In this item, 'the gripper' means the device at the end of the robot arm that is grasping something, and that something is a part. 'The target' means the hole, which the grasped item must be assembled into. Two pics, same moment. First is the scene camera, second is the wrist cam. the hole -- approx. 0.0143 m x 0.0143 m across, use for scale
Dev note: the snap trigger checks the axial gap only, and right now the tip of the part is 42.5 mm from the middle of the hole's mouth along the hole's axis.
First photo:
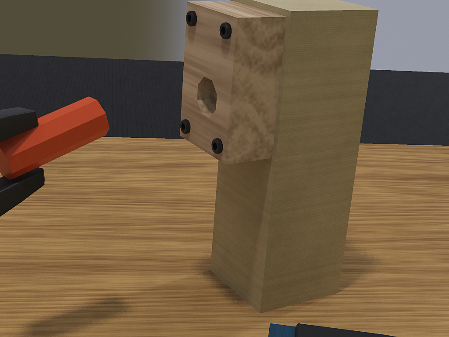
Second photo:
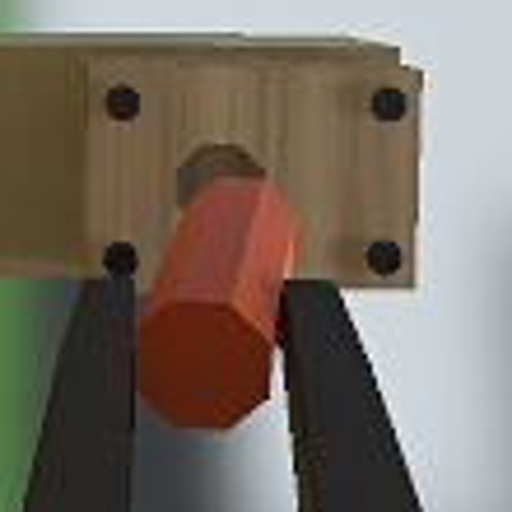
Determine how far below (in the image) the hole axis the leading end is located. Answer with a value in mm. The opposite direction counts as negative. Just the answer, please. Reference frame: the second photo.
-2.3

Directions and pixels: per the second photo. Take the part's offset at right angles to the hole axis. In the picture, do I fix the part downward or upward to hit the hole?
Fix it downward in the picture.

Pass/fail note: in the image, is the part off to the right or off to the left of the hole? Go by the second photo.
Off to the left

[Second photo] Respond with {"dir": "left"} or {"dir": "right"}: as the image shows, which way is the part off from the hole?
{"dir": "left"}

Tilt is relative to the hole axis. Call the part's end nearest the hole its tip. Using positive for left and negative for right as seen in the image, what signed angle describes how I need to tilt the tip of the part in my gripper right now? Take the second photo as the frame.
15°

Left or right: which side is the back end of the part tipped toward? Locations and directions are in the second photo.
Left

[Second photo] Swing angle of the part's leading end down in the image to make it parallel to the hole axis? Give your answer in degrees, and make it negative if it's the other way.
9

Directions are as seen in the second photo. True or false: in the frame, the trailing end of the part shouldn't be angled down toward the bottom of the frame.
True

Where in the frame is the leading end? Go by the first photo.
[97, 115]

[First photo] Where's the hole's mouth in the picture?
[206, 97]

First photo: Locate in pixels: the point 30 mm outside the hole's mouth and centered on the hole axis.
[133, 103]

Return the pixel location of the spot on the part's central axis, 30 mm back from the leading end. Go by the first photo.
[20, 150]

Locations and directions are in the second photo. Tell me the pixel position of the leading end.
[239, 229]

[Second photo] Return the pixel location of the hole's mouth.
[219, 188]

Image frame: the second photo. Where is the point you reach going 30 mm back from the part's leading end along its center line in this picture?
[209, 332]

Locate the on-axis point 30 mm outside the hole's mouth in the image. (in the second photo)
[254, 226]

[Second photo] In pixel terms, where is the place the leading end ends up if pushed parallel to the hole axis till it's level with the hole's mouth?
[193, 175]

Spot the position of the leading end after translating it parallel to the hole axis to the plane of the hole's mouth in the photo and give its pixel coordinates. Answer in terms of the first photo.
[203, 106]
